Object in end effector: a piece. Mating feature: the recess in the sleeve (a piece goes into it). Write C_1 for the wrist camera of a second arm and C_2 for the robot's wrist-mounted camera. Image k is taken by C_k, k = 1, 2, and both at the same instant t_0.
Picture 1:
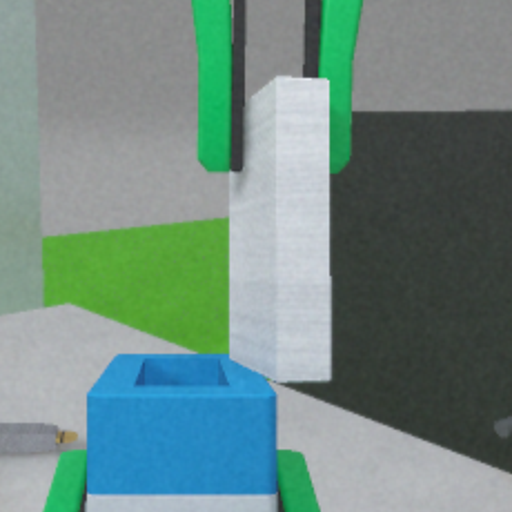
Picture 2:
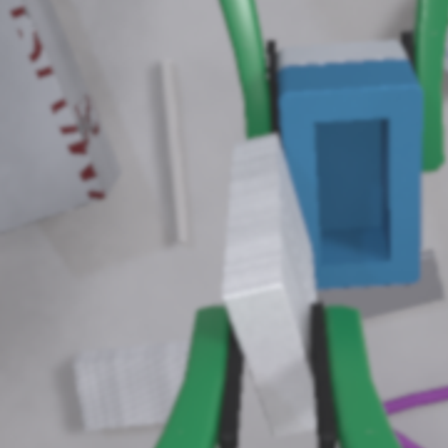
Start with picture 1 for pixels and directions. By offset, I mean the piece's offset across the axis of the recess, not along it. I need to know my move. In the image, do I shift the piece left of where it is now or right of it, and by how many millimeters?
Left of it, 15.3 mm
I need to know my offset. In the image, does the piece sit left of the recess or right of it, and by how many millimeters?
Right of it, 15.3 mm
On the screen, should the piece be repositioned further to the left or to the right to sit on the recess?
It should be repositioned further to the left.
